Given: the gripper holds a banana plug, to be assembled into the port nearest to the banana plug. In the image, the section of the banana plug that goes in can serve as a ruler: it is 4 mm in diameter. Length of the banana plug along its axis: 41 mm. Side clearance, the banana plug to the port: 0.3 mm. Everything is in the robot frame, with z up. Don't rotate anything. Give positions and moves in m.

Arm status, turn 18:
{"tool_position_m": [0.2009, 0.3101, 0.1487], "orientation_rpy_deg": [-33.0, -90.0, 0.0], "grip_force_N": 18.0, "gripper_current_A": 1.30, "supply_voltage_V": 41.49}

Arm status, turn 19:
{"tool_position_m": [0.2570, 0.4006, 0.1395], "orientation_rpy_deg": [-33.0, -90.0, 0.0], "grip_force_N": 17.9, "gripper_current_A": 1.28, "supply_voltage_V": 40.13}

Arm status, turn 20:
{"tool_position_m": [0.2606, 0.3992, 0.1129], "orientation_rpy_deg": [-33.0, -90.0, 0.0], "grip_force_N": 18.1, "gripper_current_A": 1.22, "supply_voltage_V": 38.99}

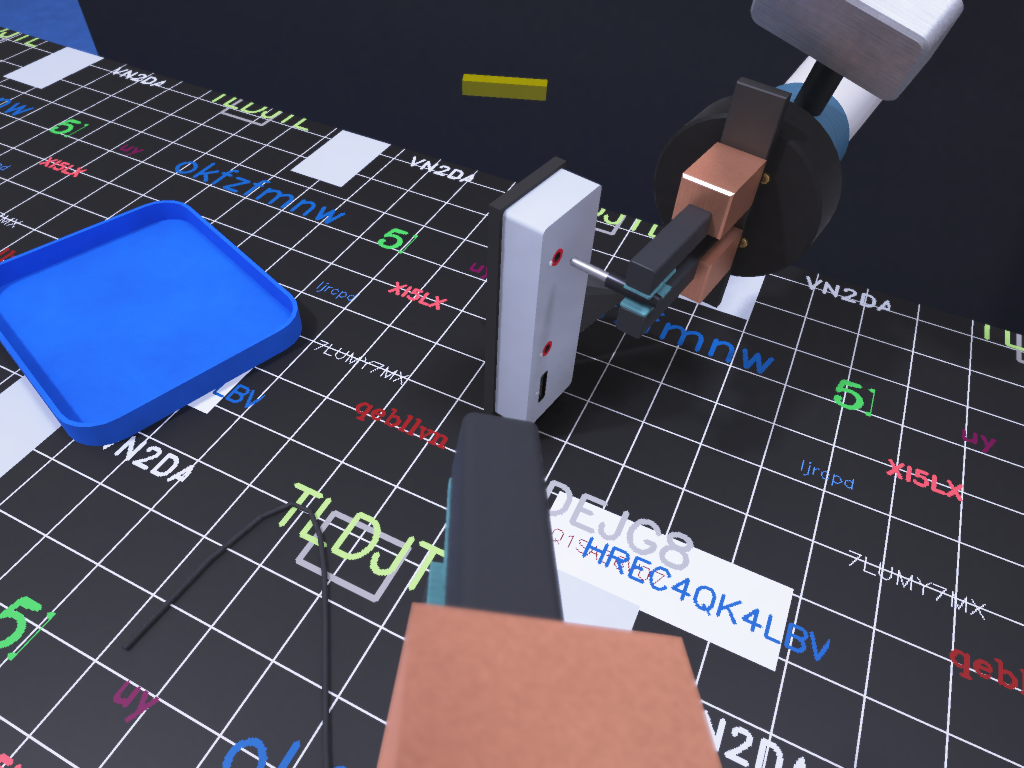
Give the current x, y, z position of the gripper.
[0.2606, 0.3992, 0.1129]

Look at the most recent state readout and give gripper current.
1.22 A
